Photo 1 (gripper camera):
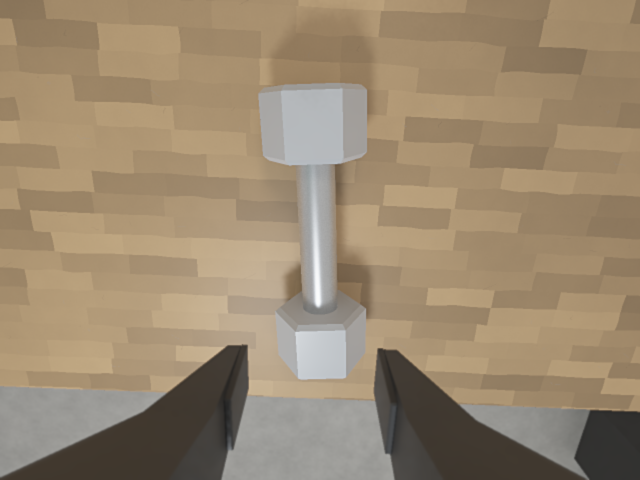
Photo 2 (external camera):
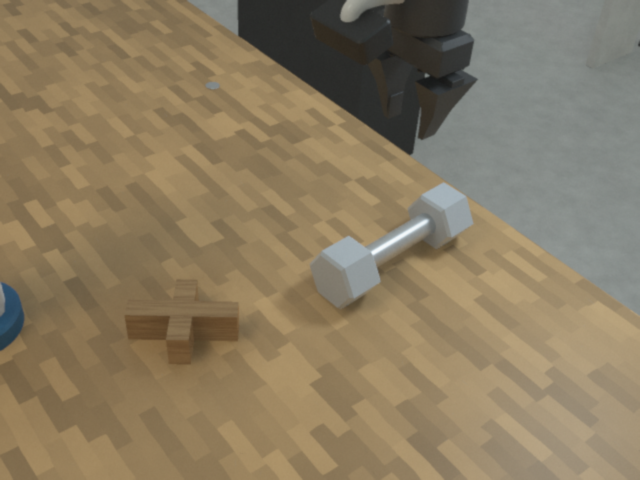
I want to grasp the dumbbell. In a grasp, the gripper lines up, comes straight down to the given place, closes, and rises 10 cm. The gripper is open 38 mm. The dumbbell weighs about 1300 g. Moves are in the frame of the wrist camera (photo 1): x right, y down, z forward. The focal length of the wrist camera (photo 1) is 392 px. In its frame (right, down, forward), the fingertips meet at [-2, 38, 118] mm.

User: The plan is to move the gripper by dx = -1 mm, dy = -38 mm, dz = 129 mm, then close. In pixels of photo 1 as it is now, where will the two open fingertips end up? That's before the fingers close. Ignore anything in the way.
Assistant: [284, 239] and [345, 241]

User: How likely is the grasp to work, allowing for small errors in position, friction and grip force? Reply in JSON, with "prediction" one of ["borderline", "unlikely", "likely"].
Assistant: {"prediction": "unlikely"}
